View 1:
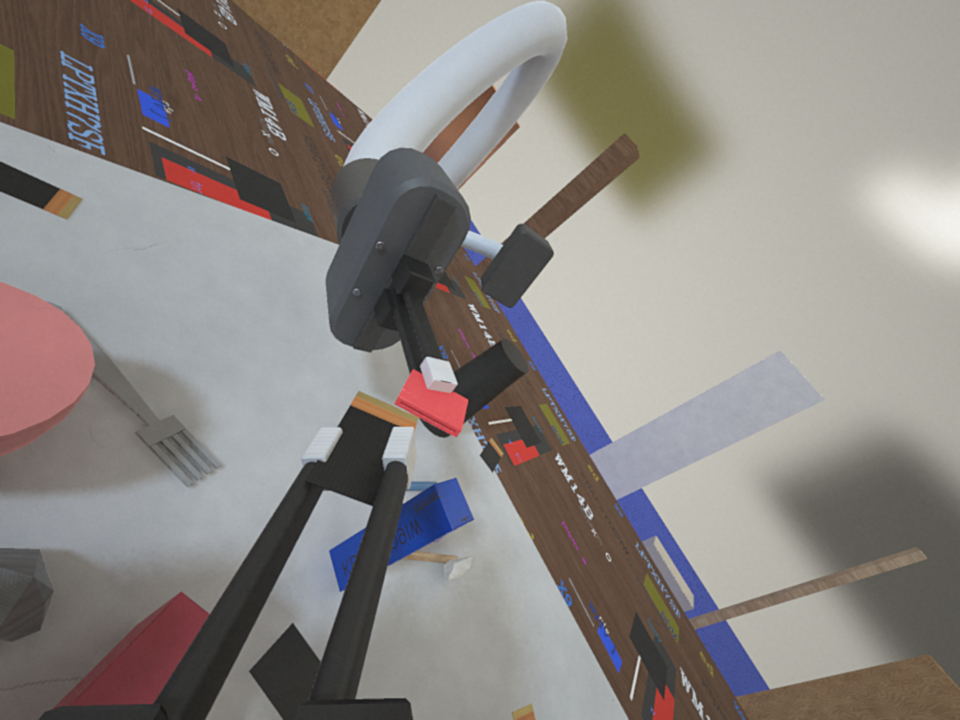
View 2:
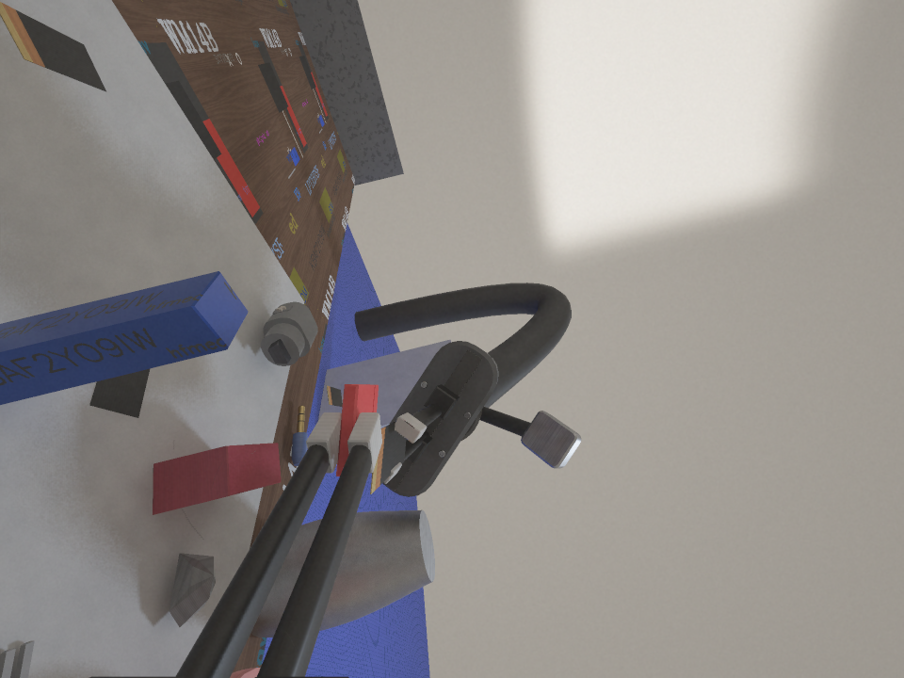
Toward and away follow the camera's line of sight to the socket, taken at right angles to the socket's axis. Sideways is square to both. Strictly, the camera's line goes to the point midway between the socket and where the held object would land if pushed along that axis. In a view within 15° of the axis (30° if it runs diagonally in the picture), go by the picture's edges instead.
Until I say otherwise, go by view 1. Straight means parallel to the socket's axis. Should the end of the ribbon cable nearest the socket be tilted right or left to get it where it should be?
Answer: right
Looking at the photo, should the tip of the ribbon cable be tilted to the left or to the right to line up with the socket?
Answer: To the right.
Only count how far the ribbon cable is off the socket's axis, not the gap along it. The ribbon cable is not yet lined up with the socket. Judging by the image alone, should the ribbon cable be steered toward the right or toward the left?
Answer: Toward the right
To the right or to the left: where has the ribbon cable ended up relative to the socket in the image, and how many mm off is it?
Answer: To the left, 16 mm
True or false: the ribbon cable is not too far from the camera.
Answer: True
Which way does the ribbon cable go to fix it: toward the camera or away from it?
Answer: Away from the camera, 3 mm.
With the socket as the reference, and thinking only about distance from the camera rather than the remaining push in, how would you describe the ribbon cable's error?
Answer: Closer to the camera than the target
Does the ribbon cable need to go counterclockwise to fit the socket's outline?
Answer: No
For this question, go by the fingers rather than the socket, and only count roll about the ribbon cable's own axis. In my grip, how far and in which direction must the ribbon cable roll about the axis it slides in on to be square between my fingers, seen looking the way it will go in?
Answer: 29° counterclockwise
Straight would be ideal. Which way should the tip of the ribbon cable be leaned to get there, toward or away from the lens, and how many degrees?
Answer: Toward the lens, 3°
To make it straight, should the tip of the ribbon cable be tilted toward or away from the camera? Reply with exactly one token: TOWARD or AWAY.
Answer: TOWARD
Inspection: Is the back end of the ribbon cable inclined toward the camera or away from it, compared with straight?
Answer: The back end is inclined 3° toward the camera.
